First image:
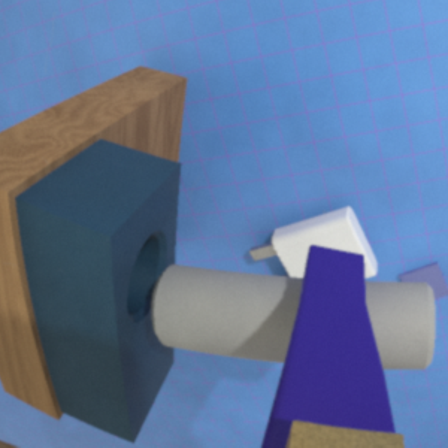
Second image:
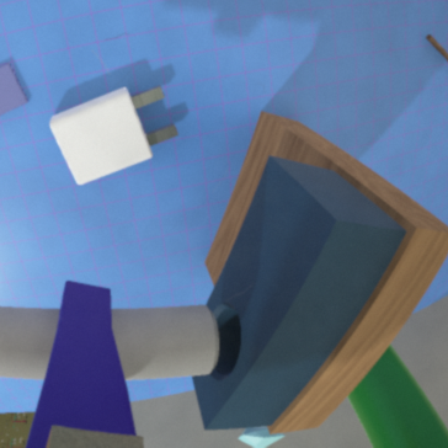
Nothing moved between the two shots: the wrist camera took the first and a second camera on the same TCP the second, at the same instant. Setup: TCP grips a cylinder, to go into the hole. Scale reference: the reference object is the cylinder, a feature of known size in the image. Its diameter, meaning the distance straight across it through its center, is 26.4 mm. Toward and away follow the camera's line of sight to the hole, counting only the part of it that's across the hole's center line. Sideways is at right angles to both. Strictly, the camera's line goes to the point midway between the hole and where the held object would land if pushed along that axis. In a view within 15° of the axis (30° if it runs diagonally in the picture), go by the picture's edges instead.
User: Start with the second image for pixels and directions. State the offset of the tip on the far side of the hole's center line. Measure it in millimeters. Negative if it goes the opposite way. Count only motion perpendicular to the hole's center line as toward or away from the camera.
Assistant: -6.5
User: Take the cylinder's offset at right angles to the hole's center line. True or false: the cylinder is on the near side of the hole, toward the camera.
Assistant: True
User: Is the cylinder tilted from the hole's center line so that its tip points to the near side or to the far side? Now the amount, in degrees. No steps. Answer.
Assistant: Near side, 9°
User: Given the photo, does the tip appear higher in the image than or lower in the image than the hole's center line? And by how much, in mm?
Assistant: Higher, 0.7 mm
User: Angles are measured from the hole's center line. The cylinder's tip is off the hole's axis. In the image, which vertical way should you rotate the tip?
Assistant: Down
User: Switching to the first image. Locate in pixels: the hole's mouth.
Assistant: (148, 277)
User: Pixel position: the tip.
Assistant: (167, 304)
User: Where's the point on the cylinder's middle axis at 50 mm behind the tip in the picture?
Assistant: (326, 323)
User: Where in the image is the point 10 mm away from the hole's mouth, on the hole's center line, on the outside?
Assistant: (177, 286)
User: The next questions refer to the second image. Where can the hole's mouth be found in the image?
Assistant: (221, 341)
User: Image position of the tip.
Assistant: (209, 339)
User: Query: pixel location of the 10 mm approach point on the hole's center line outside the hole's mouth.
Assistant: (198, 340)
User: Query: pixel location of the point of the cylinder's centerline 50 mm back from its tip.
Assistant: (71, 344)
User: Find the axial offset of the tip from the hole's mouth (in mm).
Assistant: 8.3 mm
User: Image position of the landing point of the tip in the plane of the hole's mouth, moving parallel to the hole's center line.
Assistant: (229, 339)
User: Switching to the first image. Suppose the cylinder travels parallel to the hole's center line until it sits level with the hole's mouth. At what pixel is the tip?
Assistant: (143, 296)
